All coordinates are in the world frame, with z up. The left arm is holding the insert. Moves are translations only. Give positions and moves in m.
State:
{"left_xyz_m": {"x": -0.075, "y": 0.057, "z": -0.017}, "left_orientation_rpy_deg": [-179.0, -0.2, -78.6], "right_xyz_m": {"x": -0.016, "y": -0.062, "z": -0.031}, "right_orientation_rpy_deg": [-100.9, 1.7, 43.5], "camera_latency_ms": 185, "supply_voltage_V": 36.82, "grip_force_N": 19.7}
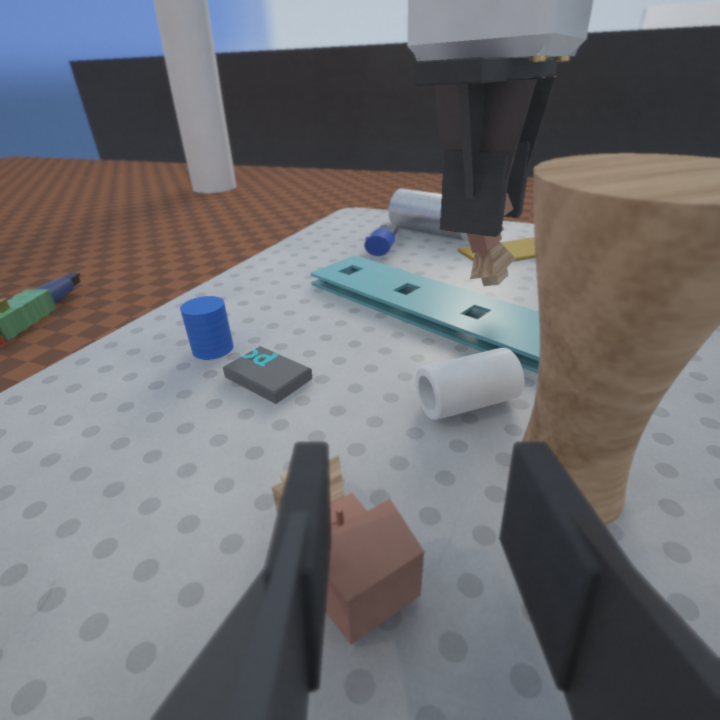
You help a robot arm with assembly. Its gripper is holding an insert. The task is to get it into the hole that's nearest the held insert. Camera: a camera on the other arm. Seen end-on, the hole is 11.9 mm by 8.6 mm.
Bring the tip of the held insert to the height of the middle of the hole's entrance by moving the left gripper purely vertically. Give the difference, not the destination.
{"x": 0.000, "y": 0.000, "z": -0.013}

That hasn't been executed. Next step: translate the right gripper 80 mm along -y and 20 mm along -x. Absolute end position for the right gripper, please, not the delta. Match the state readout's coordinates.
{"x": -0.036, "y": -0.142, "z": -0.031}
